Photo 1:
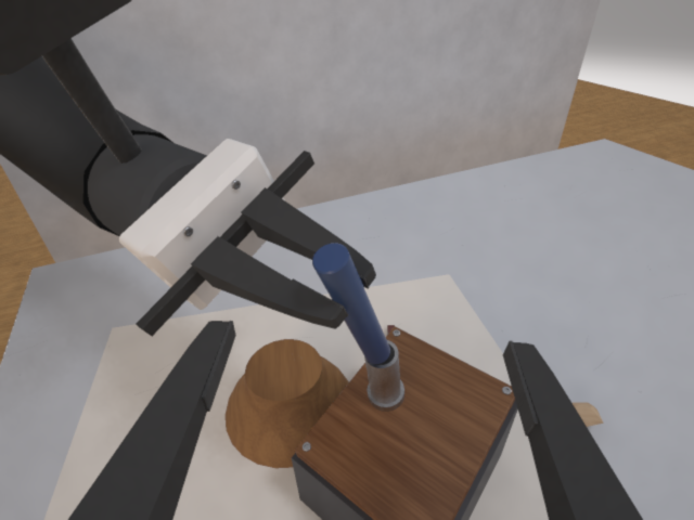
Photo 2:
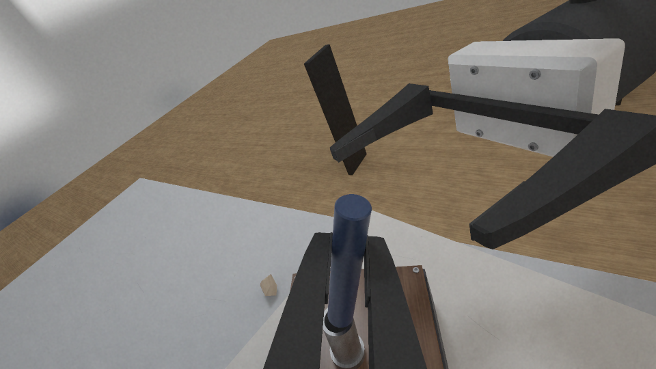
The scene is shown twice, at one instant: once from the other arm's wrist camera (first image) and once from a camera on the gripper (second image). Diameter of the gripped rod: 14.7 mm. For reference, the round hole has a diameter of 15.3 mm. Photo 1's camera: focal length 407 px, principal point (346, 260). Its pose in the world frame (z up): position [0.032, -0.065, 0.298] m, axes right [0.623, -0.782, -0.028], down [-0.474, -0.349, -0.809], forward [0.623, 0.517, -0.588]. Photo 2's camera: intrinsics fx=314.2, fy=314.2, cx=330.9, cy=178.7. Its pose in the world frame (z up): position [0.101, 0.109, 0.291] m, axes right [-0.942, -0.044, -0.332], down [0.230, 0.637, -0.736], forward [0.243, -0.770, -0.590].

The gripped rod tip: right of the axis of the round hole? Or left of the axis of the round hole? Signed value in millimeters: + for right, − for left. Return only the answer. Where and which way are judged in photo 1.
-2.0

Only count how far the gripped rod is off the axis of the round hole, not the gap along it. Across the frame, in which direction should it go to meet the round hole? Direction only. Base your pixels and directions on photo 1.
right

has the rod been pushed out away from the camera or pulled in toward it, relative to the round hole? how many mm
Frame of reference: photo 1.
pulled in toward the camera, 2.0 mm

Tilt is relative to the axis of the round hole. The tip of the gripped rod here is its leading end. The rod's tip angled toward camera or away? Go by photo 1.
away

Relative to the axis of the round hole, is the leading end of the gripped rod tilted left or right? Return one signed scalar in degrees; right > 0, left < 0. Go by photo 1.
+8
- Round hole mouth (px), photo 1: (381, 353)
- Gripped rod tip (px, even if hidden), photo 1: (377, 351)
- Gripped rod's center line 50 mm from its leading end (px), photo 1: (354, 307)
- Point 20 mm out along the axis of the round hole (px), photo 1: (378, 331)
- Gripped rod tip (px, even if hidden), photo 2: (340, 315)
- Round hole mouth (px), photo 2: (337, 319)
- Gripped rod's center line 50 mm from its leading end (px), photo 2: (346, 264)
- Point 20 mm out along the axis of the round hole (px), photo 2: (330, 301)
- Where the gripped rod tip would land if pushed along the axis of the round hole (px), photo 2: (341, 319)
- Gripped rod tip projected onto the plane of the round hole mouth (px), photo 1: (378, 356)

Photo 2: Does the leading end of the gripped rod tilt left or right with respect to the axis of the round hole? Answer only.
Left
